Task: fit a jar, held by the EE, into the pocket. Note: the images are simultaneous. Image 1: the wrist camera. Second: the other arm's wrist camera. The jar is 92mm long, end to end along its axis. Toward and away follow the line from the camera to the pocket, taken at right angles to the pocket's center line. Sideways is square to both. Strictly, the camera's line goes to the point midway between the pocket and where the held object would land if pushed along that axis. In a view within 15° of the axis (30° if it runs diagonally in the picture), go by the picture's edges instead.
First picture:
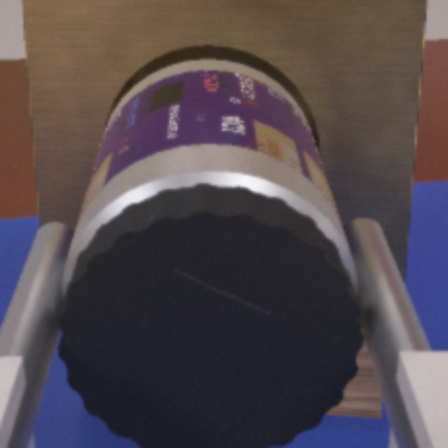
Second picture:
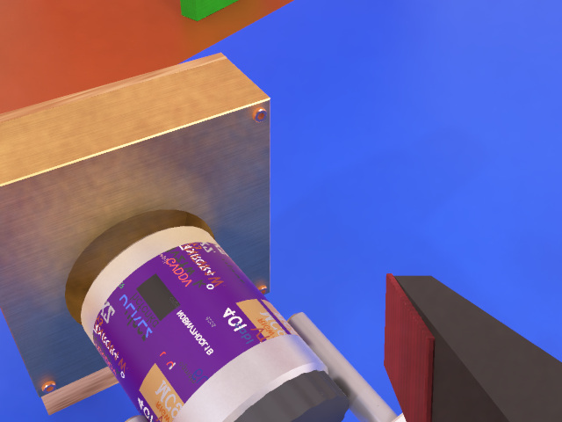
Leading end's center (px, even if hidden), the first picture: (207, 159)
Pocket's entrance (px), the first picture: (209, 154)
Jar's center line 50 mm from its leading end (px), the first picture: (208, 242)
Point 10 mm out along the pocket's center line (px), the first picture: (205, 164)
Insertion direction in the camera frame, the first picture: [0.12, -0.31, 0.94]
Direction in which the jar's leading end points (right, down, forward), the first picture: [0.00, -0.43, 0.90]
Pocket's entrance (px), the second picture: (144, 274)
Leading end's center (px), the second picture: (149, 282)
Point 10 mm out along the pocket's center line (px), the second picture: (154, 289)
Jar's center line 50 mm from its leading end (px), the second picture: (217, 370)
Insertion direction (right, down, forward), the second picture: [-0.52, -0.58, 0.63]
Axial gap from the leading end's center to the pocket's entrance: 5.3 mm
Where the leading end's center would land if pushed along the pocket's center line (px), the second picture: (145, 274)
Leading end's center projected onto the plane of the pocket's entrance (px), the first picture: (209, 154)

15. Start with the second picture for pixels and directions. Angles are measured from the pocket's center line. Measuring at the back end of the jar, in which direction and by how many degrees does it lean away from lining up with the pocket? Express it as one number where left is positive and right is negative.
-5°

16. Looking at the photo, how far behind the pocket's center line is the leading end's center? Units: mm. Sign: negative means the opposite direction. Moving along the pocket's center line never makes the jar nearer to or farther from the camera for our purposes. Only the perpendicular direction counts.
0.0

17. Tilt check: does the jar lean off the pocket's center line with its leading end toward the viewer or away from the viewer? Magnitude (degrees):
Toward, 8°

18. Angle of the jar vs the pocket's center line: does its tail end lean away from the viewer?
Yes
